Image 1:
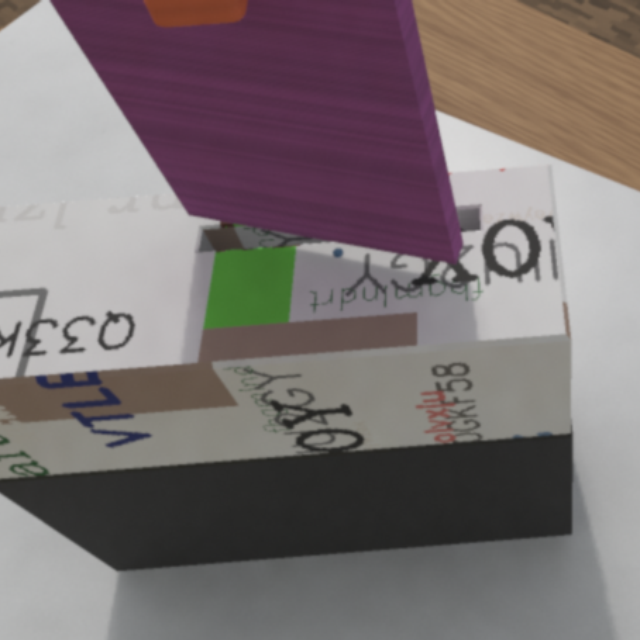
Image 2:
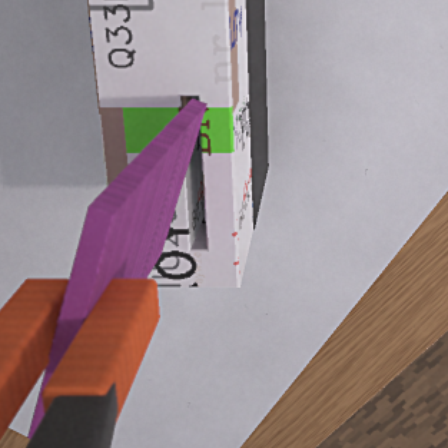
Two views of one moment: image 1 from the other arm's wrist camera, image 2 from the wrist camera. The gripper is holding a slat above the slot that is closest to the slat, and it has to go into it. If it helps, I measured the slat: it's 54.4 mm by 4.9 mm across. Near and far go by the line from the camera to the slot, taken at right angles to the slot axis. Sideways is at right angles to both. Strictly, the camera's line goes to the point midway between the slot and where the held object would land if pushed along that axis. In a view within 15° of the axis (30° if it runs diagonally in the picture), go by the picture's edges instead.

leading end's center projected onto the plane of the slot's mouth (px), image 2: x=180, y=171
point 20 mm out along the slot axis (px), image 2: x=178, y=206
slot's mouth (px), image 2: x=194, y=176
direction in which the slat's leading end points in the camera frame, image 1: [0.06, 0.50, 0.87]
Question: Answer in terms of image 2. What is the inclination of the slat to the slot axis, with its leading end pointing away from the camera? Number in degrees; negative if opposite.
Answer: 0
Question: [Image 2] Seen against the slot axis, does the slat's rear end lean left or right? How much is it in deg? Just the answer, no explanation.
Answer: left, 2 deg
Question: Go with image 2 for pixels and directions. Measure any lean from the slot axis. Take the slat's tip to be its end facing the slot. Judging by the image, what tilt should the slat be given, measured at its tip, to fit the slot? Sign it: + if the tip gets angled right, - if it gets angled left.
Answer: -2°
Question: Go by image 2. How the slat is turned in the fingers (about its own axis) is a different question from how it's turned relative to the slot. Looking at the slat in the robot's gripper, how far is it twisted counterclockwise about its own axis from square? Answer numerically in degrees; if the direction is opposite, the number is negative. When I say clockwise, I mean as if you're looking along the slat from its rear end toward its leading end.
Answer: -19
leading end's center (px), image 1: x=323, y=229
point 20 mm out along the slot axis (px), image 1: x=314, y=155
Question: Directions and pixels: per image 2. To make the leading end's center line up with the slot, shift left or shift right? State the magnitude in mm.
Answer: right, 5 mm
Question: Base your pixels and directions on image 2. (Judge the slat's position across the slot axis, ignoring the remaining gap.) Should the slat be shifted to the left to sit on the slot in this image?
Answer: No
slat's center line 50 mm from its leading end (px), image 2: x=113, y=268
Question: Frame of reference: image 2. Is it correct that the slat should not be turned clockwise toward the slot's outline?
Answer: Yes
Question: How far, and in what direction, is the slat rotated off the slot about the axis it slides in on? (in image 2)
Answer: 19 degrees clockwise
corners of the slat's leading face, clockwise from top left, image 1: x=200, y=196, x=463, y=244, x=456, y=265, x=189, y=216
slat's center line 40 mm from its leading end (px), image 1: x=251, y=65
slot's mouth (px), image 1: x=339, y=228
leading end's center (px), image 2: x=176, y=177
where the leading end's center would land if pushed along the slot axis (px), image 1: x=329, y=245
